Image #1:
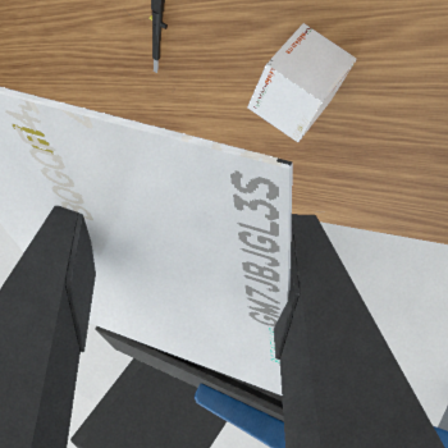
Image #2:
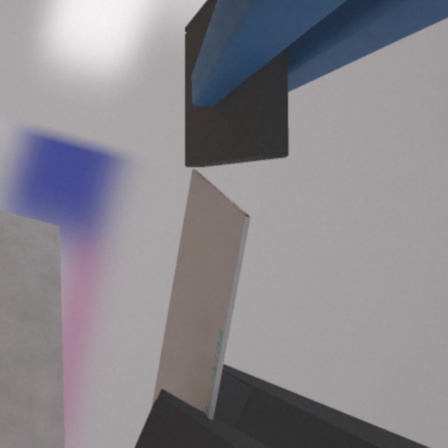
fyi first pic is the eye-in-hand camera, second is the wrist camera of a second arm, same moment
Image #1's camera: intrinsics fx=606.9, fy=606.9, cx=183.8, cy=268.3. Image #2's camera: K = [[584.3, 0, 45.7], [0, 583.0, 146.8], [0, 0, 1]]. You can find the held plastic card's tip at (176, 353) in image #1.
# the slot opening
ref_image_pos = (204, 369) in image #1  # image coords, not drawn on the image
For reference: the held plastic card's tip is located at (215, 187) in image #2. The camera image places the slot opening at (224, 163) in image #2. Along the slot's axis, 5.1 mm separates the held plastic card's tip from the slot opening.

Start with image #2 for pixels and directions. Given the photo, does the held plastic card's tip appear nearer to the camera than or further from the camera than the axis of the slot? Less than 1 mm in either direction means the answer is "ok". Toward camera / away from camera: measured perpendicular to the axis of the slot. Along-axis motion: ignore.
Further
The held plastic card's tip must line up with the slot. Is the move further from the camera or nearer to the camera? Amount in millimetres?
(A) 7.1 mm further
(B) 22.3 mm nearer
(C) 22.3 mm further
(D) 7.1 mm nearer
D
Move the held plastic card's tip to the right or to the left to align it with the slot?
Right
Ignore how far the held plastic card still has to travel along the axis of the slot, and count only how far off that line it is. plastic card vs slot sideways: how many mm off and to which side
2.0 mm, left
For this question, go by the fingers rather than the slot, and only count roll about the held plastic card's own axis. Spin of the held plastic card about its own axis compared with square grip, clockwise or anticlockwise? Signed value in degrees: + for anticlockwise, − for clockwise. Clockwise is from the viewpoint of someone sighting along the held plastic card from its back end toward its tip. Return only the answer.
-21.7
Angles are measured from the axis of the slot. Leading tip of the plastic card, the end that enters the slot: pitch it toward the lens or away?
Away
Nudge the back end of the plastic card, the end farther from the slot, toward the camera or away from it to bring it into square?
Toward the camera
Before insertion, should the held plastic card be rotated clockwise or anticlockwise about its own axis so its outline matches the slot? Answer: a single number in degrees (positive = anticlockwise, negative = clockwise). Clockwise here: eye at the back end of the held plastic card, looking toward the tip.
-2.0
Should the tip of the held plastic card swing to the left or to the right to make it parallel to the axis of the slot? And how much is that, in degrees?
Left, 9.9°
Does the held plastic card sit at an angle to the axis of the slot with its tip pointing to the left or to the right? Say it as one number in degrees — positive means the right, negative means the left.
9.9
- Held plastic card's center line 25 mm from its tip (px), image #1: (156, 313)
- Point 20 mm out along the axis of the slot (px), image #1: (205, 359)
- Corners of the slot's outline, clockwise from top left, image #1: (108, 322), (308, 413), (305, 418), (106, 327)
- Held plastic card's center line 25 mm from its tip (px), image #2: (197, 292)
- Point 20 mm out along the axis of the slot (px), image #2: (225, 258)
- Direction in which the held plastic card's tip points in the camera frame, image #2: [0.13, -0.98, -0.13]
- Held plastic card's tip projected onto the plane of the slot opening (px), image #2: (215, 164)
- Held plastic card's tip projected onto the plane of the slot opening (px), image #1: (177, 356)
